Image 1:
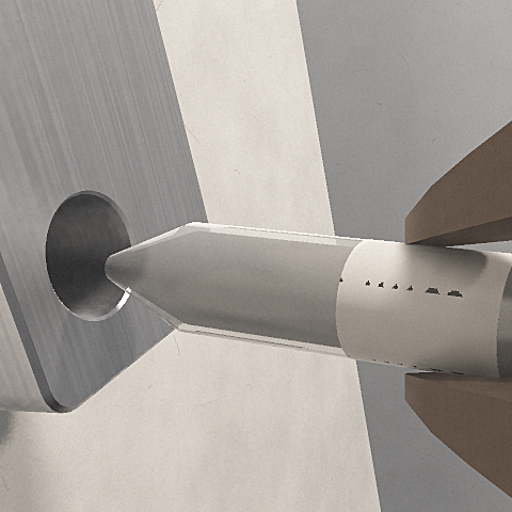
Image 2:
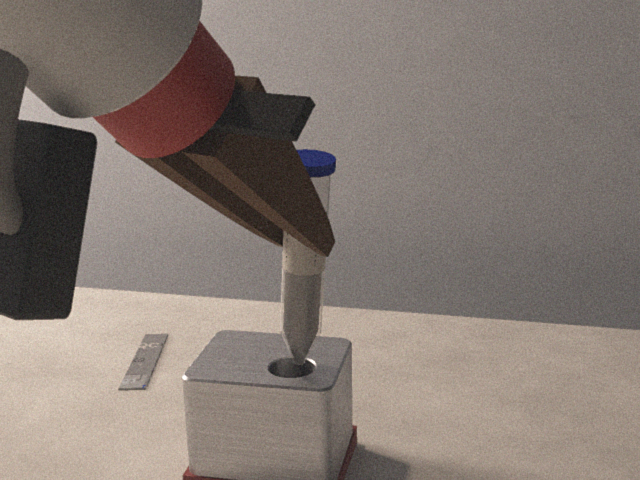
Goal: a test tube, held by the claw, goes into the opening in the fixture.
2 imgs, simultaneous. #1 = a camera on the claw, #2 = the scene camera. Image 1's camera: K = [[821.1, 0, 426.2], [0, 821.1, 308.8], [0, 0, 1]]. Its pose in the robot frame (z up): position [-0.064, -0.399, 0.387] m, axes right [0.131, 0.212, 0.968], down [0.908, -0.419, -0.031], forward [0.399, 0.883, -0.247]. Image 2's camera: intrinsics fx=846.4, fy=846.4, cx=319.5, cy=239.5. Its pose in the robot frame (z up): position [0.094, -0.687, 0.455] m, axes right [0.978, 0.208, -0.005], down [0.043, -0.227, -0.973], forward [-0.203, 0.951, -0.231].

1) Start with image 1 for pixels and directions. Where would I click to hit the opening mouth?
(94, 256)
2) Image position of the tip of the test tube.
(114, 267)
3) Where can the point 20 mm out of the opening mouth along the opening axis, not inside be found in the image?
(175, 254)
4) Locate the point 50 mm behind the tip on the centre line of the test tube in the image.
(319, 294)
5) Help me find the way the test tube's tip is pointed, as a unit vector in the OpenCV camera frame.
[-0.93, -0.12, 0.35]
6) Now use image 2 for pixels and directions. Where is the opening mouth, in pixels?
(292, 366)
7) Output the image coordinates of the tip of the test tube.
(299, 362)
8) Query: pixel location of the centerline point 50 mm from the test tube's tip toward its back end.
(303, 282)
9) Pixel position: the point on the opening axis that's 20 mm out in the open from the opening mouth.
(290, 333)
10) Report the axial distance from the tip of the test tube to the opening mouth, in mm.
2 mm
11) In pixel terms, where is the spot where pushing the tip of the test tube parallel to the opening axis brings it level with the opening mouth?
(299, 365)
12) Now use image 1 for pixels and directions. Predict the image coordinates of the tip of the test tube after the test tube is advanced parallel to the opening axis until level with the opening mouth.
(106, 267)
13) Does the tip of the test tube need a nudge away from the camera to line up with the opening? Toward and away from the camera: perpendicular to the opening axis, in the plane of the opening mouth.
no
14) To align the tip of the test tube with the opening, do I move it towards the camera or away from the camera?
towards
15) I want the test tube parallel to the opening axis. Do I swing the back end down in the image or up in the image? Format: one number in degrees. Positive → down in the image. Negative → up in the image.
-7
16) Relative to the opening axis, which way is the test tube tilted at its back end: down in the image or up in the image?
down
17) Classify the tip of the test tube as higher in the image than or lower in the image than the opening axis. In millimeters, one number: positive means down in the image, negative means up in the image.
2
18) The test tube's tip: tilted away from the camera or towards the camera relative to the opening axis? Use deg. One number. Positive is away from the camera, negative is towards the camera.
3
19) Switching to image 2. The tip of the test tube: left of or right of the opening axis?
right
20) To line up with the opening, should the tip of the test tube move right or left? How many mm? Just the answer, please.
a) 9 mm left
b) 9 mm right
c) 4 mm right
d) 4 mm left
d
